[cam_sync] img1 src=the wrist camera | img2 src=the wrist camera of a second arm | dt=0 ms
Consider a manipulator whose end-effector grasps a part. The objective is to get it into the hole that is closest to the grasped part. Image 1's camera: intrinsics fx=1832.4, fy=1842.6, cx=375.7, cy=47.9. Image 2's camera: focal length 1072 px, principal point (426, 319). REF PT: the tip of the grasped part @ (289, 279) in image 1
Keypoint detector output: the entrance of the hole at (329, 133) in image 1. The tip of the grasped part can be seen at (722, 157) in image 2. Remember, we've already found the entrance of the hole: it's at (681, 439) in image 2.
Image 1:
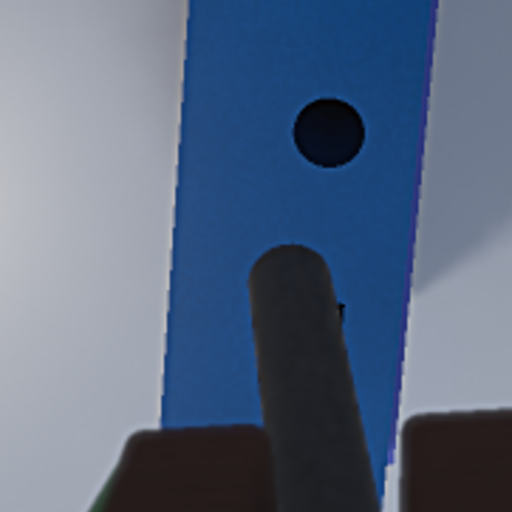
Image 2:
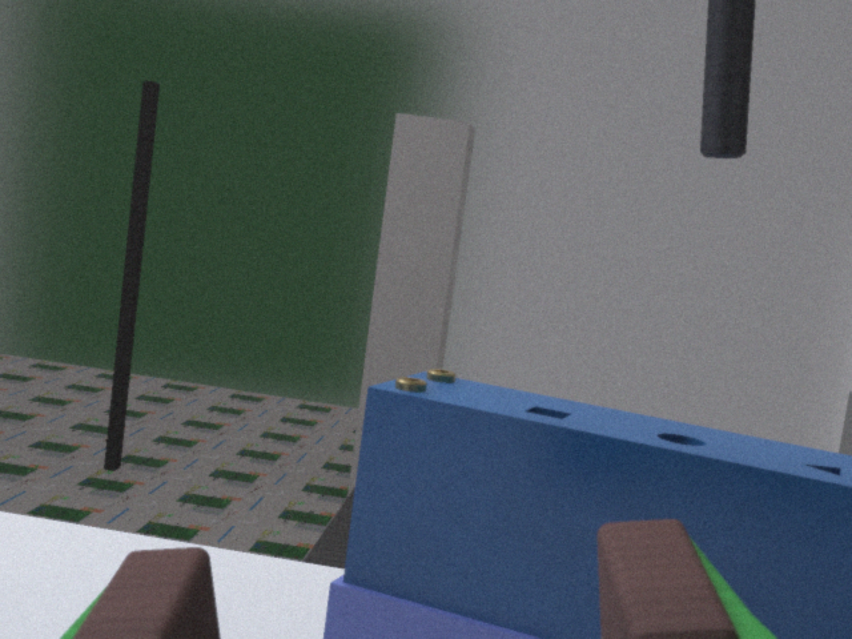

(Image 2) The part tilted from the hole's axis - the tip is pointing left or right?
right
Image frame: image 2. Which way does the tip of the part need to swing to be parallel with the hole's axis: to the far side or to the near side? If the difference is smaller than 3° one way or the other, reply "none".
near side
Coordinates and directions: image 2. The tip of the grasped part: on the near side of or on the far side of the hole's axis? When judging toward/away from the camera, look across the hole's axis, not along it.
far side
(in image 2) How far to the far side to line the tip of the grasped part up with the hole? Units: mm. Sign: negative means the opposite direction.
-1.1
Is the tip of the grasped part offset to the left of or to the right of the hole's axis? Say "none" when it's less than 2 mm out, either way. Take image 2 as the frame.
none
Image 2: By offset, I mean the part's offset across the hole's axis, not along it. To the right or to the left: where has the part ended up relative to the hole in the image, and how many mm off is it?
To the left, 0.7 mm
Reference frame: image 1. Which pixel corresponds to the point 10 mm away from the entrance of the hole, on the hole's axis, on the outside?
(324, 158)
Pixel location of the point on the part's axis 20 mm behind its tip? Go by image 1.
(307, 394)
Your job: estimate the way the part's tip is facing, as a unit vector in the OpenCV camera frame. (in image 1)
[-0.11, -0.30, 0.95]
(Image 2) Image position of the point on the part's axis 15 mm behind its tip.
(728, 57)
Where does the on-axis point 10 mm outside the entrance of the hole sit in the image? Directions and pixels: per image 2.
(691, 378)
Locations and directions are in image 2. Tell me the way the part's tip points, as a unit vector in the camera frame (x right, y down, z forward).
[0.00, 0.98, 0.21]
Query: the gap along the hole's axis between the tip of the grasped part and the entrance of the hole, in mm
44.8
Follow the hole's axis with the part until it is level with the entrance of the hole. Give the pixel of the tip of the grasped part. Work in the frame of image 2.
(677, 437)
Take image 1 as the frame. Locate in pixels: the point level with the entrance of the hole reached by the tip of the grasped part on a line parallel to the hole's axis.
(319, 139)
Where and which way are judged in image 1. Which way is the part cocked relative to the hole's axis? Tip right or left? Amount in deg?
8° left
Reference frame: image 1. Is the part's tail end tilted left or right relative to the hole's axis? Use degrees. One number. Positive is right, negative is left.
+8
